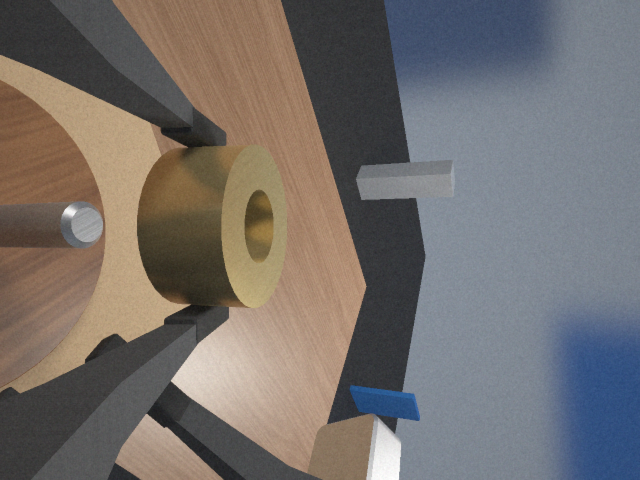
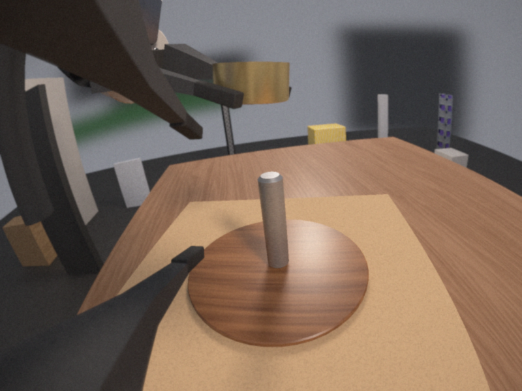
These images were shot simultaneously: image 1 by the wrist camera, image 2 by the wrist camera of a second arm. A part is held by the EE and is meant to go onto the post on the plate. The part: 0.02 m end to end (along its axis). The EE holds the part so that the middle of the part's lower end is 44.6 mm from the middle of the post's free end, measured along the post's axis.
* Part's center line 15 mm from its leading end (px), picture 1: (240, 226)
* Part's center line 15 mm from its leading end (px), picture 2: (251, 71)
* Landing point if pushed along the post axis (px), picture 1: (69, 227)
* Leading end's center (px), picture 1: (188, 225)
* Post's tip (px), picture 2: (269, 175)

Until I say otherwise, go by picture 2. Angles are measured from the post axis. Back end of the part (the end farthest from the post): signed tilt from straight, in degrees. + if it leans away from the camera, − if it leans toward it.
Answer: -5°

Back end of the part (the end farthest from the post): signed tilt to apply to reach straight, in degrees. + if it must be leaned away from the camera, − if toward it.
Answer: 5°
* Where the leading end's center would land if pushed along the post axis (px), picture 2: (260, 174)
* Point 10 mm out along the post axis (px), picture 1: (110, 224)

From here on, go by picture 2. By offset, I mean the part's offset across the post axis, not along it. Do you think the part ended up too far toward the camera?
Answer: No

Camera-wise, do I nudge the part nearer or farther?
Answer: nearer
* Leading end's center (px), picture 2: (251, 98)
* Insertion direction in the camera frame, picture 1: [-0.93, 0.01, 0.37]

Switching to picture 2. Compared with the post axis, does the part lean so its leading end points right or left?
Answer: Left
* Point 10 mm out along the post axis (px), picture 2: (268, 158)
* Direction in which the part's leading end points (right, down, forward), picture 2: [0.00, 0.87, 0.50]

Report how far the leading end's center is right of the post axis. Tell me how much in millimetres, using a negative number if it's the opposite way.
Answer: -5

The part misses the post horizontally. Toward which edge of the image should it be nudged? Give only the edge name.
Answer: right
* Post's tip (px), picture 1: (87, 224)

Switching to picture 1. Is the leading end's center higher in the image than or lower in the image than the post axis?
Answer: Lower

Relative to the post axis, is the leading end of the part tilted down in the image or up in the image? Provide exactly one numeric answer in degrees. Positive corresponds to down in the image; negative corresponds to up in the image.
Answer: -1
